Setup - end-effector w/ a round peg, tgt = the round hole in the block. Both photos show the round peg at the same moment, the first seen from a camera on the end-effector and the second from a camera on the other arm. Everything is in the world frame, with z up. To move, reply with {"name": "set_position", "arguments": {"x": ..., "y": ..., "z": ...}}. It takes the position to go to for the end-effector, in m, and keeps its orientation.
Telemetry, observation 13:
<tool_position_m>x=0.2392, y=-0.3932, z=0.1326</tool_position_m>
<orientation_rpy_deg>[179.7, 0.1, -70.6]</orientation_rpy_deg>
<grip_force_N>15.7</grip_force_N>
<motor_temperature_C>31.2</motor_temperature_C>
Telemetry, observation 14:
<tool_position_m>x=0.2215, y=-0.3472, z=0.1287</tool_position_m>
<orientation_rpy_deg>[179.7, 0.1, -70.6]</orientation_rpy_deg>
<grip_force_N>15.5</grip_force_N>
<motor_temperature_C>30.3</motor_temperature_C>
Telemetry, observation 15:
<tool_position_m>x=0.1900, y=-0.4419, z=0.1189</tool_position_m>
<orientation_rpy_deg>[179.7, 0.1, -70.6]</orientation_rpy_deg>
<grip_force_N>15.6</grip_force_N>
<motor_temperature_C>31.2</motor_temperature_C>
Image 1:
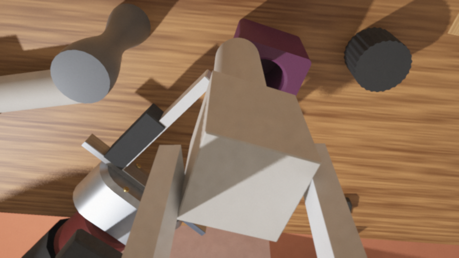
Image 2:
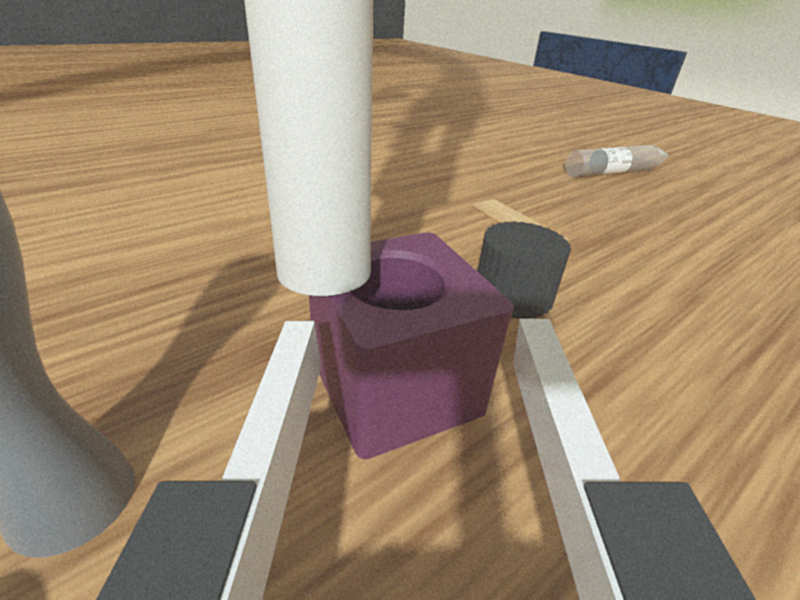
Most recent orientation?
[179.7, 0.1, -70.6]

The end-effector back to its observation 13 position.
{"name": "set_position", "arguments": {"x": 0.2392, "y": -0.3932, "z": 0.1326}}

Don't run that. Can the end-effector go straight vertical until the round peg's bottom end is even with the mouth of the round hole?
{"name": "set_position", "arguments": {"x": 0.1900, "y": -0.4419, "z": 0.1180}}
